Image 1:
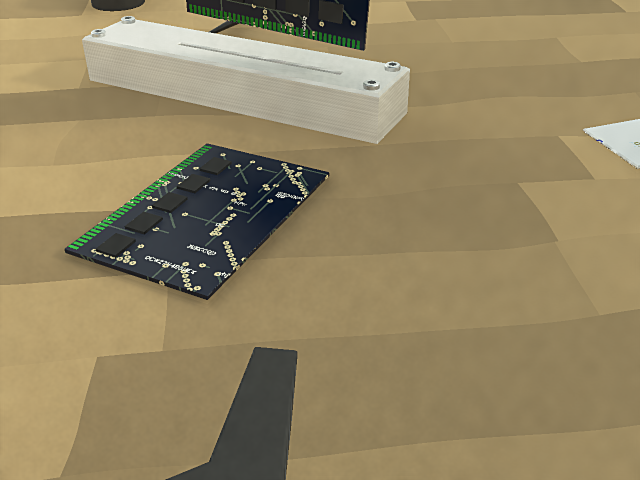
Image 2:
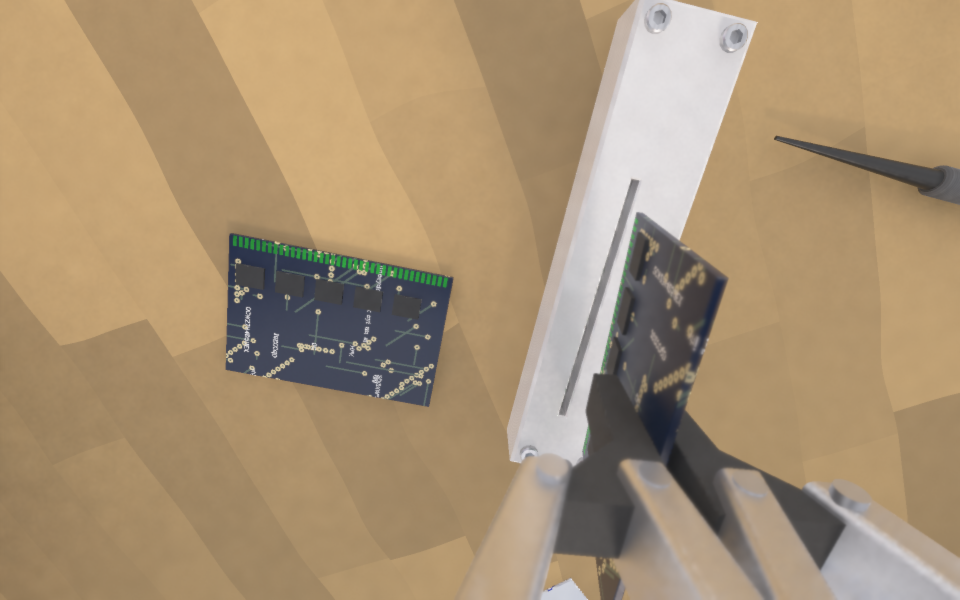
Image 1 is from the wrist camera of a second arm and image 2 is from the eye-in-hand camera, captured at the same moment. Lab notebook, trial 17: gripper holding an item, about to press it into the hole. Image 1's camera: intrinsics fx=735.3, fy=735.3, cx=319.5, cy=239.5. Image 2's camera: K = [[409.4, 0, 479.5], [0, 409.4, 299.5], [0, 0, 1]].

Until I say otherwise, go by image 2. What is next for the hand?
Swing the item's back end 7.7° right and 5.1° up in the image, pivoting on its leading end. Roll it 7.1° clockwise, as seen from its back end. Move the item 1 mm left and 8 mm up in the image. Then guide it straight in.
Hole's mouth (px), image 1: x=255, y=57
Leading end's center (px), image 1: x=273, y=30
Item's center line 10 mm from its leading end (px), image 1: x=273, y=7
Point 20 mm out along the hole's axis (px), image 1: x=252, y=9
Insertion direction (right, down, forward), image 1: [0.01, 0.82, 0.57]
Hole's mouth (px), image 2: x=595, y=308
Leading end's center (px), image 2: x=608, y=346
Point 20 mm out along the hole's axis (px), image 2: x=615, y=330
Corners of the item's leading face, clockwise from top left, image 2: x=634, y=218, x=641, y=219, x=587, y=447, x=583, y=446
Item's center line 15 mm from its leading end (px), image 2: x=617, y=374
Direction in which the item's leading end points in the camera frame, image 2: [0.14, -0.37, 0.92]
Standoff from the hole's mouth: 12 mm
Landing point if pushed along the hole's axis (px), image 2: x=597, y=332
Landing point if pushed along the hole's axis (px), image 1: x=275, y=58
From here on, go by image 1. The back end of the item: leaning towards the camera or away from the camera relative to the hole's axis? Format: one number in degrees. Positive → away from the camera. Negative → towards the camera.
-9.0
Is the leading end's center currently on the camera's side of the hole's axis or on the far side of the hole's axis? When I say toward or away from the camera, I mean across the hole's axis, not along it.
Camera's side
